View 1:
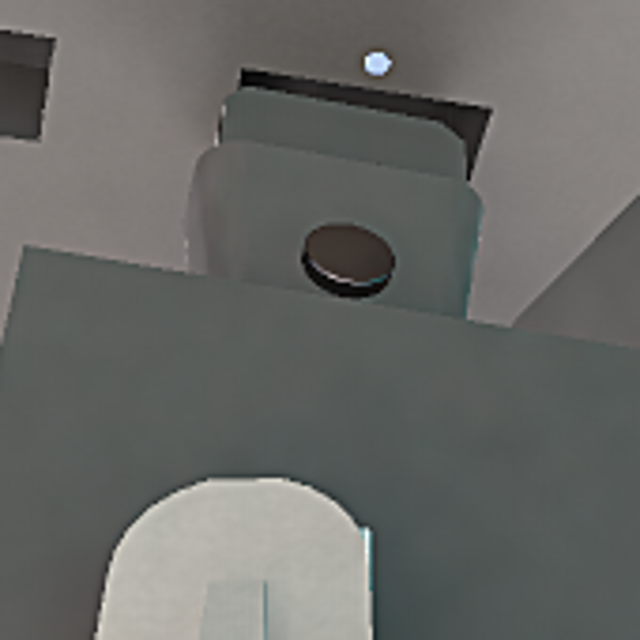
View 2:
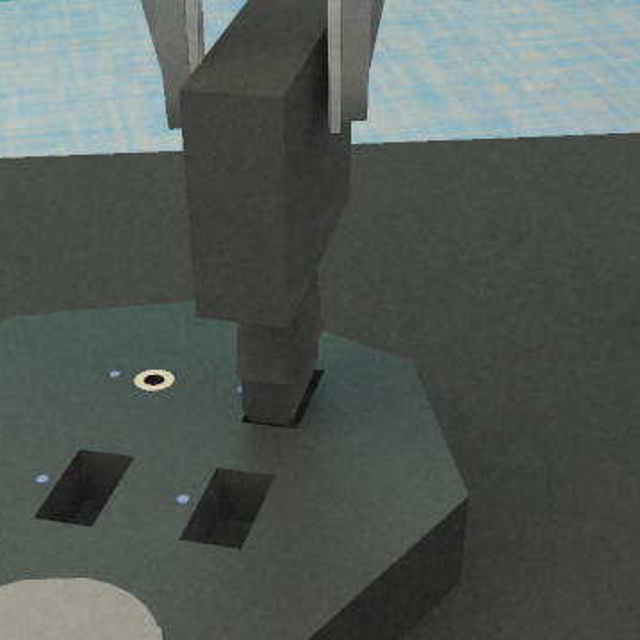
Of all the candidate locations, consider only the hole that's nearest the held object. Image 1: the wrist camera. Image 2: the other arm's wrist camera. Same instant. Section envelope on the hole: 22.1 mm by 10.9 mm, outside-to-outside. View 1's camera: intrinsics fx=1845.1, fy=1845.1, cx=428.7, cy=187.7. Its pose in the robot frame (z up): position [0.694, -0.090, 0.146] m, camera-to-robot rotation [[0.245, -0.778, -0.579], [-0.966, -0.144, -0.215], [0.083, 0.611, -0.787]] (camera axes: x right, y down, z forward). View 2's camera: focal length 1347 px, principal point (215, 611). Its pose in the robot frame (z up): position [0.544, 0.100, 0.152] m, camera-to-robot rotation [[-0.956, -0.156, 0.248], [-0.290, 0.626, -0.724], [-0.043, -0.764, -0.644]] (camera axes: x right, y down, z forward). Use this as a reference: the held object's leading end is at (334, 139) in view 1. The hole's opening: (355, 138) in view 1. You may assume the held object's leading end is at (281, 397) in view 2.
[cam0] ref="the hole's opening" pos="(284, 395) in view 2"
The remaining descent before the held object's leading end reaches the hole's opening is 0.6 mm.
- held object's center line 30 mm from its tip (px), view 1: (330, 376)

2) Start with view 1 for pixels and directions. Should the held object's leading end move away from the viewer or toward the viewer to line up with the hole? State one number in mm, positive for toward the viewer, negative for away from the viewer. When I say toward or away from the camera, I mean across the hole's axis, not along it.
-0.5

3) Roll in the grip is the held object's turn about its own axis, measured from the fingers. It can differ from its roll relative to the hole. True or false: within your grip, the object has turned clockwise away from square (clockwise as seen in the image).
True
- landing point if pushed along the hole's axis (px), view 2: (281, 400)
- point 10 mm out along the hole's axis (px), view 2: (283, 349)
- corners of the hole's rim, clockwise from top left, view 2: (271, 364), (324, 370), (297, 429), (241, 422)
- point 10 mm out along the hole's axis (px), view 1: (361, 209)
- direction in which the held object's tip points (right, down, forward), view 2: [0.06, 0.73, 0.68]

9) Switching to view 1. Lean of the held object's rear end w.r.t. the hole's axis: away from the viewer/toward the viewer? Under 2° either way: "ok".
ok

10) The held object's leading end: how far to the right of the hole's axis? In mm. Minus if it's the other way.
-1.8

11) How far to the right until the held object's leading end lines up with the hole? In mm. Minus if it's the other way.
+1.8

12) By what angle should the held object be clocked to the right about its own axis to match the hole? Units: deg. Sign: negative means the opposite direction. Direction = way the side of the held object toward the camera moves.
0

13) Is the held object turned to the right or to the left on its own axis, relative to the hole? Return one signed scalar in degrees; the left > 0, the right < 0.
0
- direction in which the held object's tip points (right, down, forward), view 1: [-0.03, -0.61, 0.80]

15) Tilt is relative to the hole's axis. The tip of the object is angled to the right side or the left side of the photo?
It is angled to the right side.

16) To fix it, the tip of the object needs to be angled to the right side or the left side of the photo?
It needs to be angled to the left side.
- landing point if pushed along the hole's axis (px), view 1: (334, 135)
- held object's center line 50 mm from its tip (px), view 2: (274, 146)

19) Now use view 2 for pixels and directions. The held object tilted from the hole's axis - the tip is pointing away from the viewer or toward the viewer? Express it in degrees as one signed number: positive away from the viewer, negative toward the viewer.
+3

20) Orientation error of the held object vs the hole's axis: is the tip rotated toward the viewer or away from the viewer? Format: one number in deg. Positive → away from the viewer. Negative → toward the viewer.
+3
